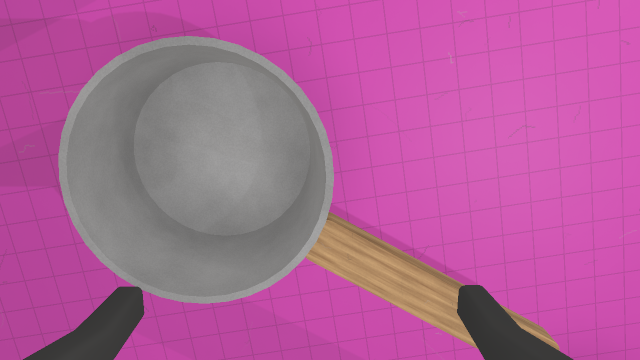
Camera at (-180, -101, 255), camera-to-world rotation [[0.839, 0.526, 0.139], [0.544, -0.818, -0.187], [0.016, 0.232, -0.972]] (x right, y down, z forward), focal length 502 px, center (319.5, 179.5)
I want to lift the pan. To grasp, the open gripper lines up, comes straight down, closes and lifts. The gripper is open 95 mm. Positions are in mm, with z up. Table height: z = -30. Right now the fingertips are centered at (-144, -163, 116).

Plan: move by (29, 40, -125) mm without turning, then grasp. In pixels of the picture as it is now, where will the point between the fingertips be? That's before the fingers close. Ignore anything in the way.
(391, 160)

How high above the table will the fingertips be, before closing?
21 mm

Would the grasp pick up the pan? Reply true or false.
true

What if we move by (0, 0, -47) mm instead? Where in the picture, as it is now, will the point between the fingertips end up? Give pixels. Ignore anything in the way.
(303, 246)

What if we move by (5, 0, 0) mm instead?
(316, 310)

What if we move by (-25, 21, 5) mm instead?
(266, 209)

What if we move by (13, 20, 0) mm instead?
(374, 269)

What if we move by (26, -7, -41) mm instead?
(349, 299)

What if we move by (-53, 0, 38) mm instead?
(88, 262)

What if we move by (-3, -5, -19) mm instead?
(286, 280)

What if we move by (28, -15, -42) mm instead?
(342, 315)
